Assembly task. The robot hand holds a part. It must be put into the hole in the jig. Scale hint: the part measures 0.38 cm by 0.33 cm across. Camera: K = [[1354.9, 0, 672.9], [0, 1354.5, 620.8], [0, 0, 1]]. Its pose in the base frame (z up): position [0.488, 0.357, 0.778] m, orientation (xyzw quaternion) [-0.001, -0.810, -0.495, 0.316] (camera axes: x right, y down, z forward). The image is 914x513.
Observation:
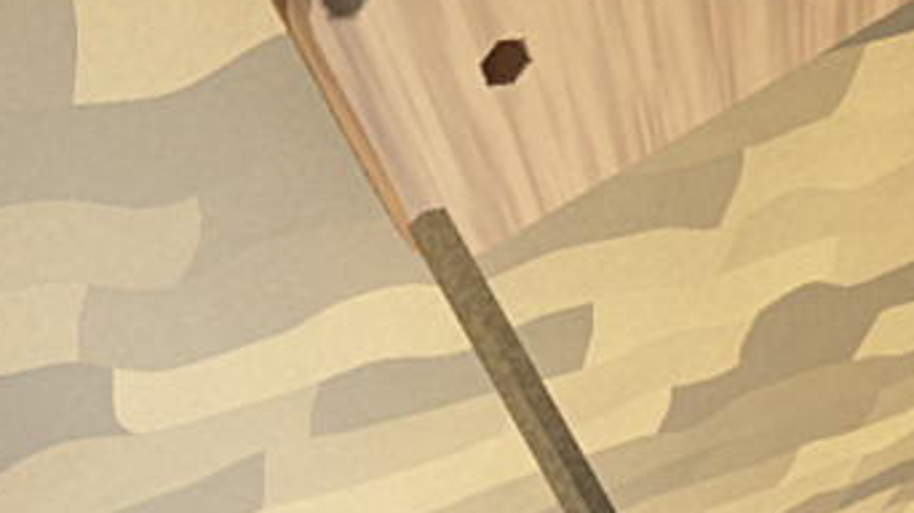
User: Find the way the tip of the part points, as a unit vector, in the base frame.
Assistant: [0.02, -0.14, -0.99]
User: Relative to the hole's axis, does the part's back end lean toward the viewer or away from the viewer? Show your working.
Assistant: If it were straight, the part would be seen about 53° from end-on
It's seen about 60° from end-on
Its back end leans 60 - 53 = 7° away from the viewer, so its tip points toward the viewer
=> away
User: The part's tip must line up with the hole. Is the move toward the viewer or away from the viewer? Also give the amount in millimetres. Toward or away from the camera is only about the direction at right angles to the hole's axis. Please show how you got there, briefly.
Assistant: Tip at (427, 221), hole at (506, 62)
Gap along the axis ≈ 10.7 mm
Pushed straight in, it lands at (365, 124)
Its miss has a component of 32.3 px toward the viewer
Scale that way ≈ 9.04 px/mm
Offset = 32.3 / 9.04 = 3.6 mm
=> away, 3.6 mm
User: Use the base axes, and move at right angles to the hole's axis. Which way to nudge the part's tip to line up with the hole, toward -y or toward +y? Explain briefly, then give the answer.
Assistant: Move to the right ≈ 11.9 mm, along [-0.80, -0.60, 0.00]
Move away from the viewer ≈ 3.6 mm, along [-0.60, 0.80, 0.00]
y: 11.9 × -0.6 + 3.6 × 0.8 = -4.3 mm
=> -y
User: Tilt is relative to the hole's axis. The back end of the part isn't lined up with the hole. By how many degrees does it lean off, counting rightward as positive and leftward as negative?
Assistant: -4°
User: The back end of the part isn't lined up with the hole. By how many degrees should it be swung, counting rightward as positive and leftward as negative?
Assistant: +4°
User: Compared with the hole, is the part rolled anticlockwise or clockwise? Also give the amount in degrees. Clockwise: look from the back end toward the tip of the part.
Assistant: anticlockwise, 2°
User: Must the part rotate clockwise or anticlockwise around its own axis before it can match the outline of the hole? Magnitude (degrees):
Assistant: clockwise, 2°
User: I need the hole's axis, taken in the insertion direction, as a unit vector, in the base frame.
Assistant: [0.00, 0.00, -1.00]
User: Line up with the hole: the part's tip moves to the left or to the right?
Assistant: right
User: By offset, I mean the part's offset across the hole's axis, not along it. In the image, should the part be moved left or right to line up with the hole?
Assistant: Right
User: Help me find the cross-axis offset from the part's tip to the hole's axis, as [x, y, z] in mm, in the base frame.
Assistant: [-11.7, -4.3, 0.0]
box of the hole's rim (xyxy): [482, 40, 530, 84]
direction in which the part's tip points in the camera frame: [-0.48, -0.86, 0.18]
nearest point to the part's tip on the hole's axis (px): (571, 155)
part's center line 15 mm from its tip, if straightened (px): (523, 369)
